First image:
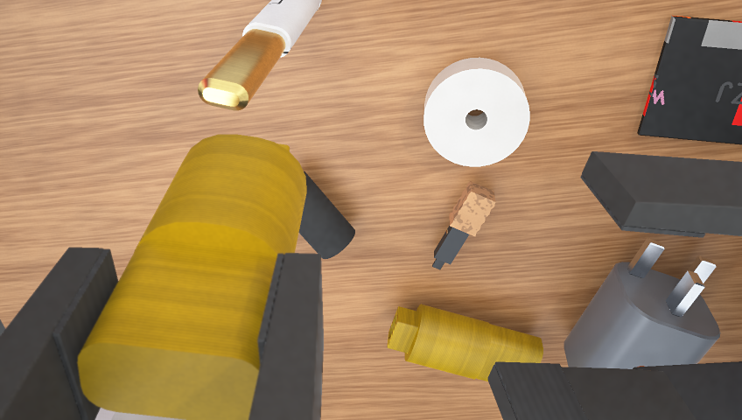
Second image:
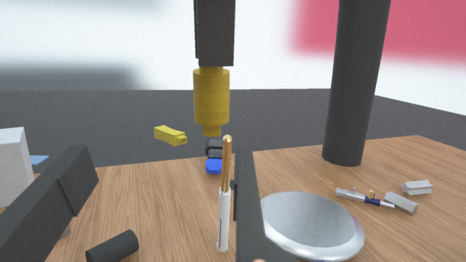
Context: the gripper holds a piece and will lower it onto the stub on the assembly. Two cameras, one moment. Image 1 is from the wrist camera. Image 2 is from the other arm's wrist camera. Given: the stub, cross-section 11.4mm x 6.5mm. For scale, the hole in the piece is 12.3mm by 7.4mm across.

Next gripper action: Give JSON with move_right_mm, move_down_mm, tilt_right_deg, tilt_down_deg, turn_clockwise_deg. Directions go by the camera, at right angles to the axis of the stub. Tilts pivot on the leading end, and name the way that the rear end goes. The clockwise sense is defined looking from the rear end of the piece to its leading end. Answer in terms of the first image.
{"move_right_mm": -7.3, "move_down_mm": -12.2, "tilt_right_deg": -4, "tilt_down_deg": -3, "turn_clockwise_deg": 3}
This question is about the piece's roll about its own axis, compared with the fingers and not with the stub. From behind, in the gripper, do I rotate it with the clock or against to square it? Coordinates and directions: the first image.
against
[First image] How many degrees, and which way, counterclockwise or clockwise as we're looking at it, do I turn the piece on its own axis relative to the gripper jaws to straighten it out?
7 degrees counterclockwise
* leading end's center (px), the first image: [252, 161]
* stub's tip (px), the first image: [221, 97]
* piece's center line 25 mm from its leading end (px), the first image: [228, 227]
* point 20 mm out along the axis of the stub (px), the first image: [190, 134]
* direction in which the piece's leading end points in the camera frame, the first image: [0.02, -0.55, 0.83]
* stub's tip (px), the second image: [227, 136]
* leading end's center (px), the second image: [212, 131]
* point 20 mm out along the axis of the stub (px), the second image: [228, 109]
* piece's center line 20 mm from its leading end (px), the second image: [211, 102]
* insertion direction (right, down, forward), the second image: [-0.05, 0.95, 0.31]
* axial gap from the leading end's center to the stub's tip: 6.2 mm
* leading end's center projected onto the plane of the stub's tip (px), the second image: [211, 140]
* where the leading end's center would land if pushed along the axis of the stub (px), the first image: [259, 149]
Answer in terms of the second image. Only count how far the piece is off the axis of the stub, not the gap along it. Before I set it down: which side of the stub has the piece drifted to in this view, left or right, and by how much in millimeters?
Left, 10.8 millimeters
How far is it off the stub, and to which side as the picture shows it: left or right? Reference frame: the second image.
10.8 mm to the left
